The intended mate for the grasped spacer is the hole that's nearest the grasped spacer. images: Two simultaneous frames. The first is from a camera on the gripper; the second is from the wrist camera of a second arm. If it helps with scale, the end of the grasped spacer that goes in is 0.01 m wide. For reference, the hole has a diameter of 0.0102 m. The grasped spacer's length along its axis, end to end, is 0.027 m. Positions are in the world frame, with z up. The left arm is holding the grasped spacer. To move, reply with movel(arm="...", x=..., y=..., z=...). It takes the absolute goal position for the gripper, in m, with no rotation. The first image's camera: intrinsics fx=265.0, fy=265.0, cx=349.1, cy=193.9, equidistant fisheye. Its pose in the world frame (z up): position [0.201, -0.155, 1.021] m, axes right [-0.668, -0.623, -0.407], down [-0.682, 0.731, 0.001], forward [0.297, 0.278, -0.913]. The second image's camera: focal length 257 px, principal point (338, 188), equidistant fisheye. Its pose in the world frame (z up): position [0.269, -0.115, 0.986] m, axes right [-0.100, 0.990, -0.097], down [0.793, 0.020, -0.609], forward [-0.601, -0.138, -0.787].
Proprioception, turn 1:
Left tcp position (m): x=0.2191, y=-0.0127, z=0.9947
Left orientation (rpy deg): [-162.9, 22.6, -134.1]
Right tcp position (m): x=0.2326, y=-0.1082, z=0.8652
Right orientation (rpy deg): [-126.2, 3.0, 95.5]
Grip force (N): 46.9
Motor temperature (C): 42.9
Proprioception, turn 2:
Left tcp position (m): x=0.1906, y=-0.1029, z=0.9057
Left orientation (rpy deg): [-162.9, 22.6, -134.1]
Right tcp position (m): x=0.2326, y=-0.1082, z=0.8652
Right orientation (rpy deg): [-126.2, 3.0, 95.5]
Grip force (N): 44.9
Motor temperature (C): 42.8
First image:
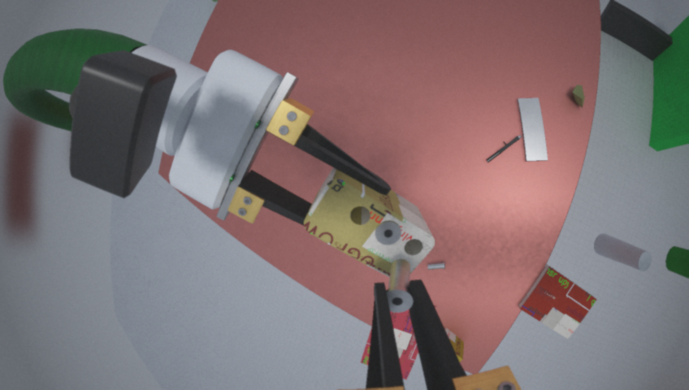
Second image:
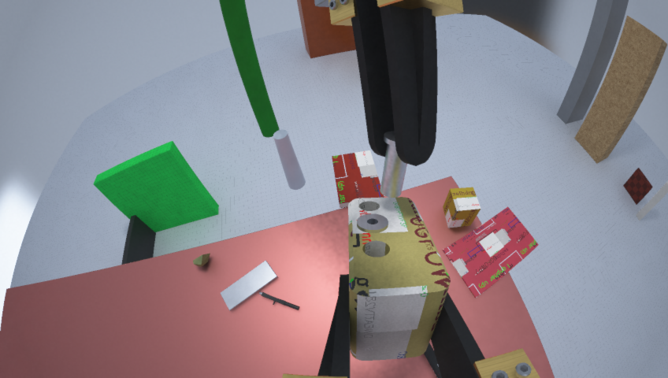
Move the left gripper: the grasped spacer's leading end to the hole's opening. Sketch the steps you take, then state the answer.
Now at x=0.1906, y=-0.1029, z=0.9057
Move by x=0.0026, y=-0.0099, z=-0.0086
x: 0.1906 + 0.0026 = 0.1932
y: -0.1029 - 0.0099 = -0.1128
z: 0.9057 - 0.0086 = 0.8971
Answer: movel(arm="left", x=0.1932, y=-0.1128, z=0.8971)
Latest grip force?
44.9 N
